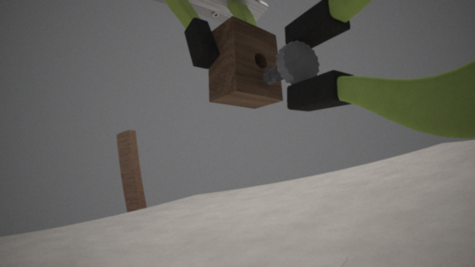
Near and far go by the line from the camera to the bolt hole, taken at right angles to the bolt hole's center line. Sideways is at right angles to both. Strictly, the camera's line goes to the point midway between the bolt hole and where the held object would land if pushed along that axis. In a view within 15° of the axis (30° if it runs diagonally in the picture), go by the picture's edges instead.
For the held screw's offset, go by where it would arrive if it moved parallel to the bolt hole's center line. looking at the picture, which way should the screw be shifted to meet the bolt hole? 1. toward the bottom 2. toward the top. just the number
2

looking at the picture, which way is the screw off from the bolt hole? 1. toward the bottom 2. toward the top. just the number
1

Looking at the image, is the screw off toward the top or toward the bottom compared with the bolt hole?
It's off toward the bottom of the image.

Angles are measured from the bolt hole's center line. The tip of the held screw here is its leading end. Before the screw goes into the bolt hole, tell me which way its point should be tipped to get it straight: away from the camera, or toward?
Toward

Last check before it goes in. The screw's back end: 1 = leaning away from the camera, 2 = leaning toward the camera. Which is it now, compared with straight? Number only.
2
